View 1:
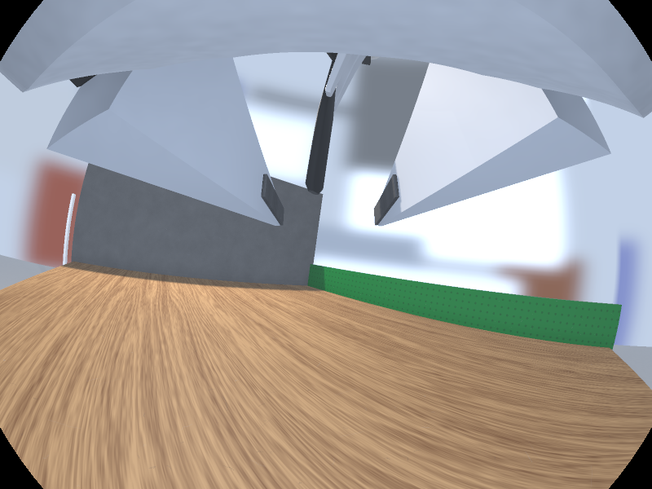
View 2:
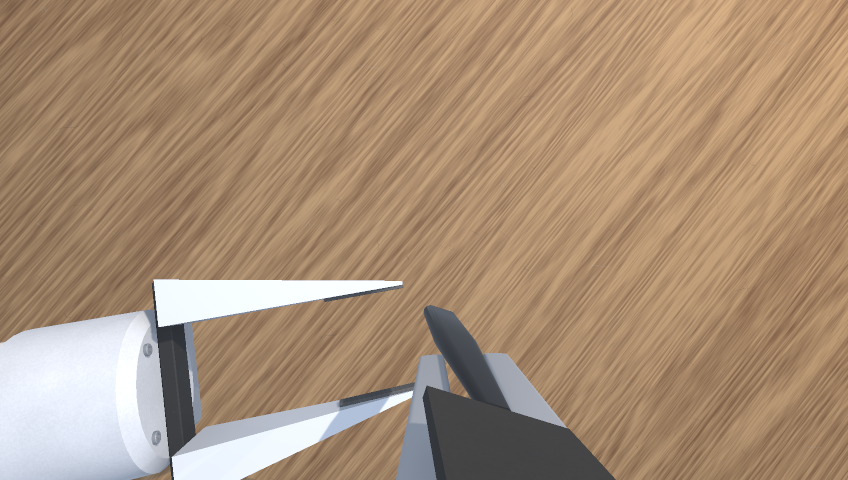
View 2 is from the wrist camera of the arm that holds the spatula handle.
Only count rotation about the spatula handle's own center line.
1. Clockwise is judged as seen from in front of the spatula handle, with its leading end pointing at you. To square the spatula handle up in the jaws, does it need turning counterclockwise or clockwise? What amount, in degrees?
19.3 degrees clockwise

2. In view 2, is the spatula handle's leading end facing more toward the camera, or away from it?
Away

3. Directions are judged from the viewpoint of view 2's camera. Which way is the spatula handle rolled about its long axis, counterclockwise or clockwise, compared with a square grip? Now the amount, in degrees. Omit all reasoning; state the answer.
19.3 degrees clockwise

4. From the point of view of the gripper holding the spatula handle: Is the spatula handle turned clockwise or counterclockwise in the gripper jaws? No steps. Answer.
Clockwise
